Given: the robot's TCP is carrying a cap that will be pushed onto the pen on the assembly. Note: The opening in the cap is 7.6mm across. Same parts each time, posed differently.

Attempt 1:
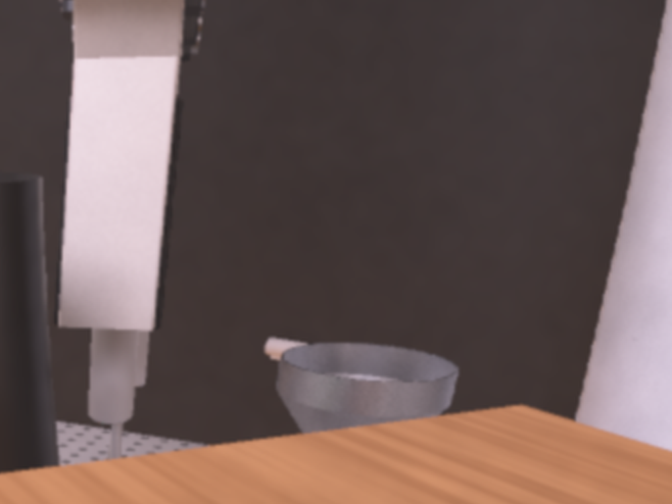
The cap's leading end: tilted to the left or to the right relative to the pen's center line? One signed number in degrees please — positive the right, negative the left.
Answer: +0.8

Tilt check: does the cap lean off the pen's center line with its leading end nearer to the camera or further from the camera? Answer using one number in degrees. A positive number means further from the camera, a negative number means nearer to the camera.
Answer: +12.7

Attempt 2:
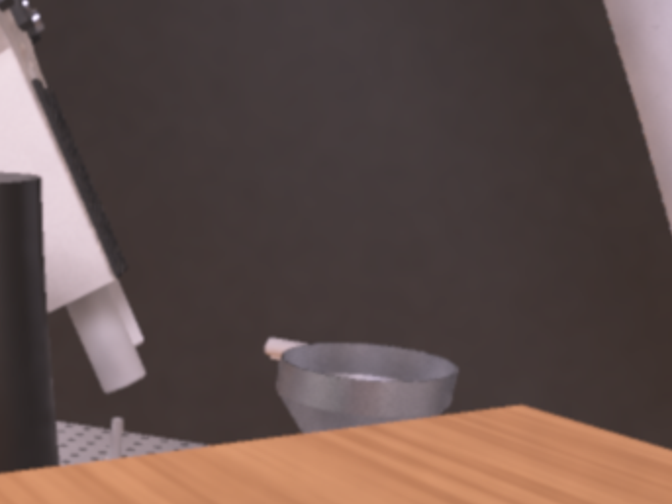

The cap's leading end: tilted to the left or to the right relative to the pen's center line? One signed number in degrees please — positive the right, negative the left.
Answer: +27.5

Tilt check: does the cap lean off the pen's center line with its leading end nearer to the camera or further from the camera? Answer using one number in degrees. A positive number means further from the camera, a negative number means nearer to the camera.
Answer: -6.2

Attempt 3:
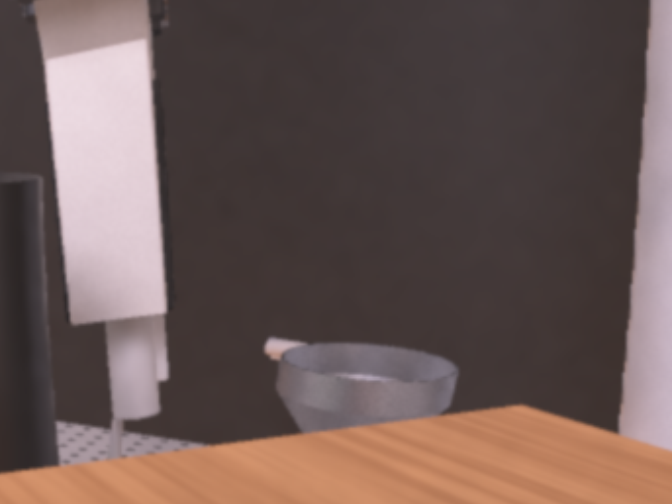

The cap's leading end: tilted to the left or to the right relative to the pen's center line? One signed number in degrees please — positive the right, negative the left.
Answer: +9.2

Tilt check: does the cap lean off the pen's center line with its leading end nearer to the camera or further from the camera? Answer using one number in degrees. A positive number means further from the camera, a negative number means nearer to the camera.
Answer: -5.8

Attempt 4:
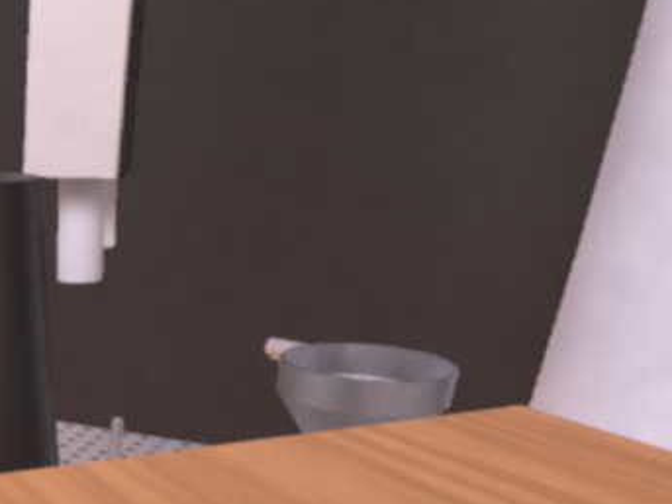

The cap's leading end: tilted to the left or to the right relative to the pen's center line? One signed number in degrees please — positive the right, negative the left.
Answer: +1.7

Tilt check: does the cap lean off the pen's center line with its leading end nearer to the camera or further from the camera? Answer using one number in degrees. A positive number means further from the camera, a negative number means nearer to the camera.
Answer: -0.1

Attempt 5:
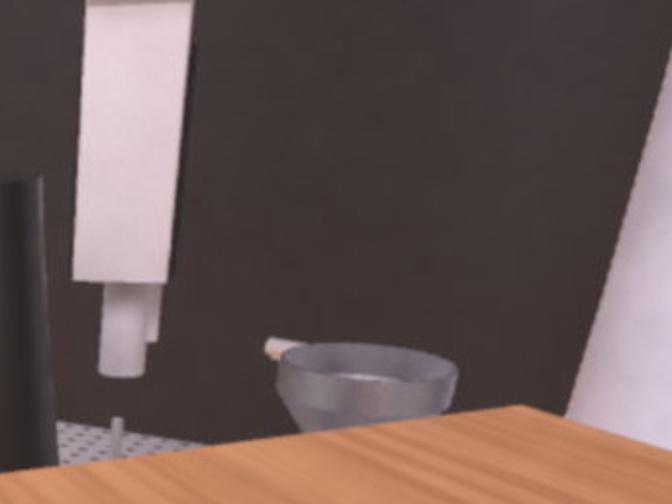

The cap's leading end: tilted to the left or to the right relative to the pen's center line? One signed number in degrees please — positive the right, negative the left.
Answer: 0.0

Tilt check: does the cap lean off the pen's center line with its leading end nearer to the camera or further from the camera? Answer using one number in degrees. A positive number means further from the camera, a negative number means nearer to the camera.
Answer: 0.0

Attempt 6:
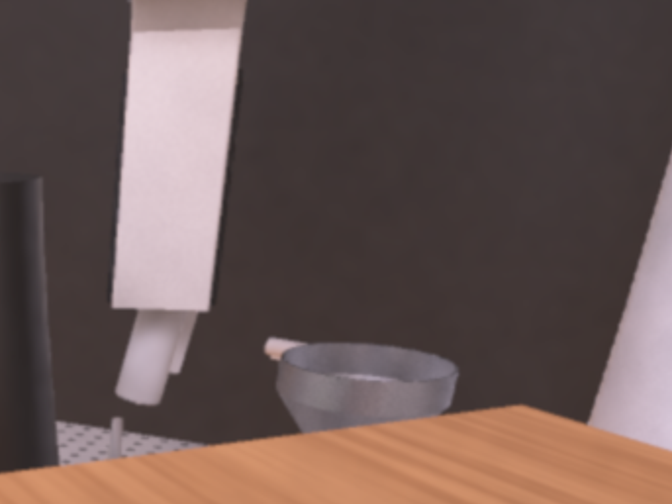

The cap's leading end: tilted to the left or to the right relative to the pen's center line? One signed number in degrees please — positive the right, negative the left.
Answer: -11.3

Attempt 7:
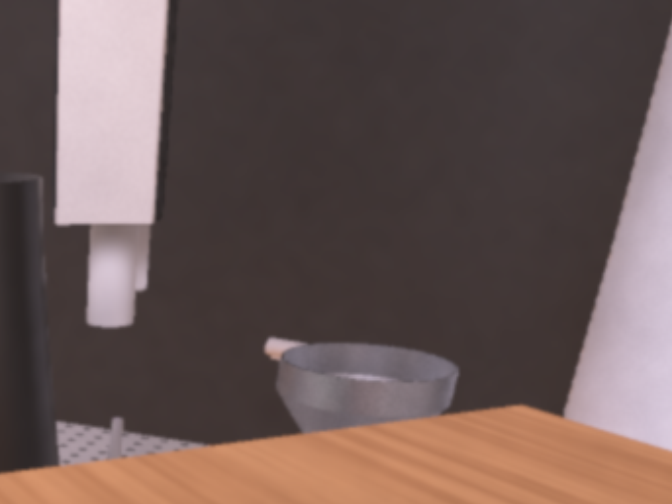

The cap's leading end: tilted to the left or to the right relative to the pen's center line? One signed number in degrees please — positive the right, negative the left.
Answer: +1.3

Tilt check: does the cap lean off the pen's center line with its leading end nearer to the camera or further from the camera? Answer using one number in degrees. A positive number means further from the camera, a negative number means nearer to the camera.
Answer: +0.9

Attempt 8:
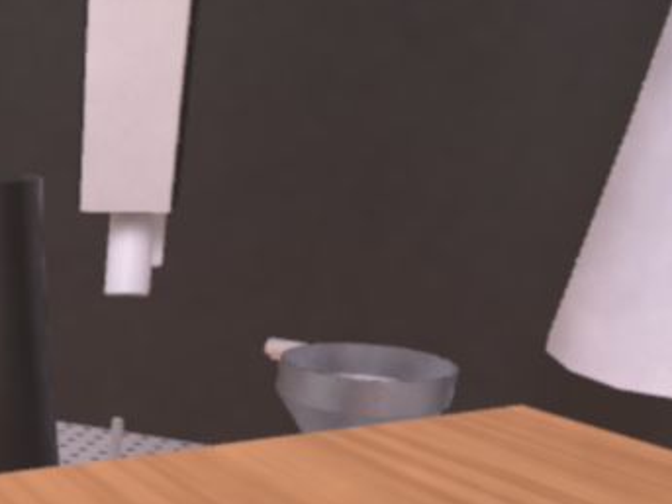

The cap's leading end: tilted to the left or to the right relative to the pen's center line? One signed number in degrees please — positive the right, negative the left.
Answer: -0.1

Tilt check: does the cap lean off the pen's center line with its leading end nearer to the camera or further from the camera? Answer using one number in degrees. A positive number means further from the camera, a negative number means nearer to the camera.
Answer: -13.2
